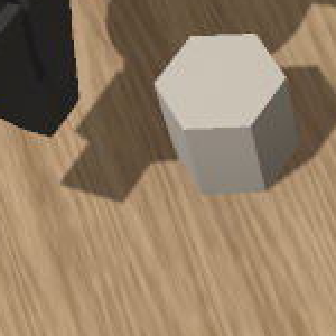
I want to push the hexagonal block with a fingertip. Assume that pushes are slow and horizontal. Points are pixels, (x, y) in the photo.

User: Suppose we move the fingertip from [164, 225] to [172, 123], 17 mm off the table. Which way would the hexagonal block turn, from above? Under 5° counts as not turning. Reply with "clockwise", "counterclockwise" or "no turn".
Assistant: clockwise

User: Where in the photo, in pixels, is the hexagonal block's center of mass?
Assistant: [228, 114]
